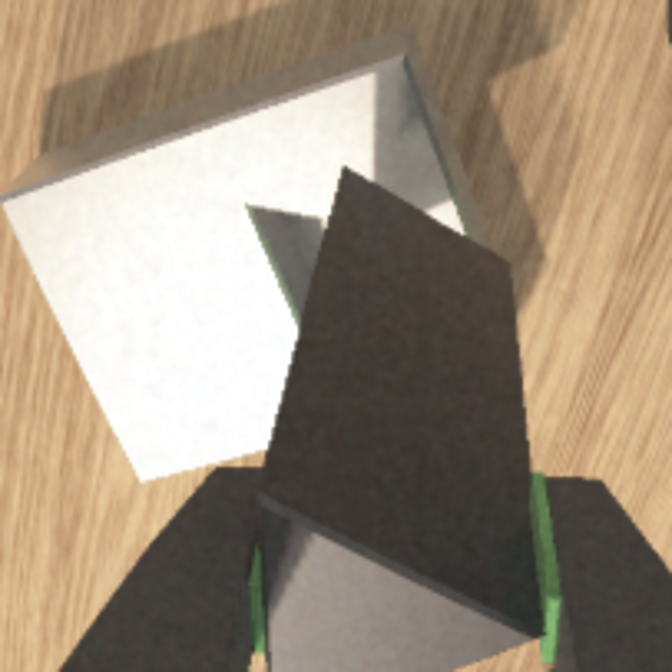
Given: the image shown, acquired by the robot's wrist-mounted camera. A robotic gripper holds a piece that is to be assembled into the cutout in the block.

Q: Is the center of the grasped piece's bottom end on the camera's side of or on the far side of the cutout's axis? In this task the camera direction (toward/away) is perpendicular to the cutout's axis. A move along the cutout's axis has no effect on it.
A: camera's side

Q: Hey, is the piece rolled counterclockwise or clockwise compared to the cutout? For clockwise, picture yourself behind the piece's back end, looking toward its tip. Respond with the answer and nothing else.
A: clockwise

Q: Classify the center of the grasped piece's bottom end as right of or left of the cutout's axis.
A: right

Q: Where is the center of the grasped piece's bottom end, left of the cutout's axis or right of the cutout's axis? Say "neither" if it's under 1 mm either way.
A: right

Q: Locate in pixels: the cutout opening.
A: (331, 272)

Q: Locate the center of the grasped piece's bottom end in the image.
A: (398, 256)

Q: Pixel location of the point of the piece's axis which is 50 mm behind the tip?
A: (379, 423)

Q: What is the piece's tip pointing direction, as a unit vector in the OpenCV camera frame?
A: [-0.01, -0.33, 0.94]

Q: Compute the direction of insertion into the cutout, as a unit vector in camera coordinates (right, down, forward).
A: [-0.01, -0.33, 0.94]

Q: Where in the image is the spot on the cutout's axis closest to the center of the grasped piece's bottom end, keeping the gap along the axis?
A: (321, 317)

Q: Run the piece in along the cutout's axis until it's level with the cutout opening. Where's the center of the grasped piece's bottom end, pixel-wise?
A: (402, 214)

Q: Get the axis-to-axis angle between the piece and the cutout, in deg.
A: 0°
